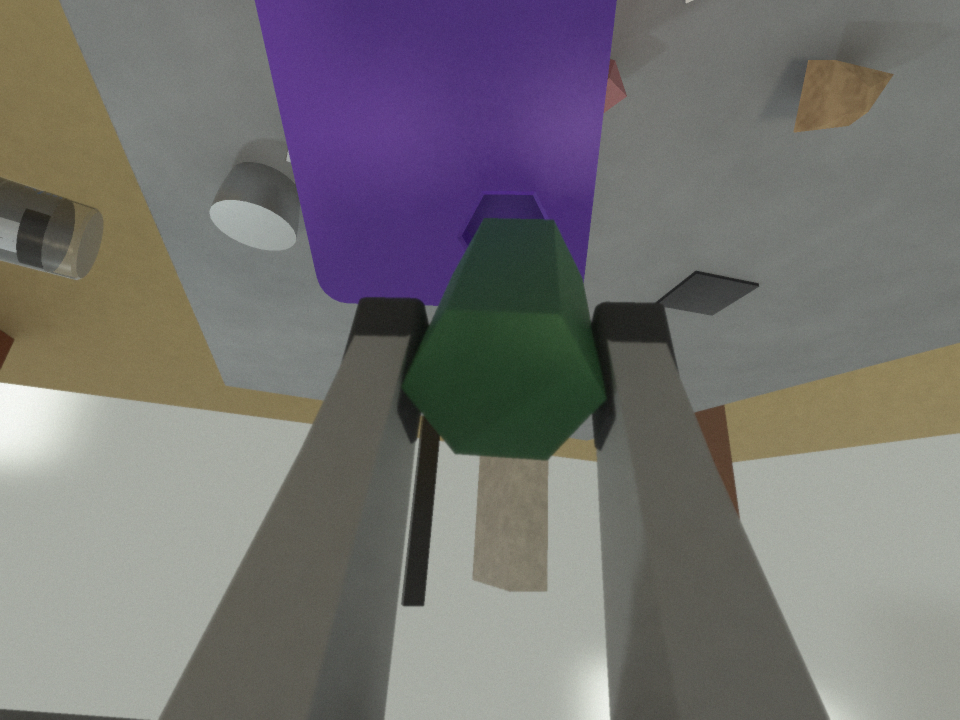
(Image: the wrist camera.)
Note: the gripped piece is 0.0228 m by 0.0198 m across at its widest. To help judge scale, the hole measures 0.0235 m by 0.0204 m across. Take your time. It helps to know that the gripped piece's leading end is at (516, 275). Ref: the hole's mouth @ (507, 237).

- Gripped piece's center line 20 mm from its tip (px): (509, 329)
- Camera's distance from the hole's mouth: 11.7 cm
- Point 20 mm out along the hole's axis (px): (504, 265)
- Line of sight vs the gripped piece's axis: 22°
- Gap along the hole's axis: 37.4 mm
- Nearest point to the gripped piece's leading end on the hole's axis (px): (500, 298)

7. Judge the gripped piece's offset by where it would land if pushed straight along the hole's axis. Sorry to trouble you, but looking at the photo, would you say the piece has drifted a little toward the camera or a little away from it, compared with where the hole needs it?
toward

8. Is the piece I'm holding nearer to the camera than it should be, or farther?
It's nearer than it should be.

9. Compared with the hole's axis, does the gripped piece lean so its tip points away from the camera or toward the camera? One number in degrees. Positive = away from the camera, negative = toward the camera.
-1

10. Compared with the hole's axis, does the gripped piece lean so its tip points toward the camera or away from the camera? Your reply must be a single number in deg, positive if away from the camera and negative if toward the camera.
-1
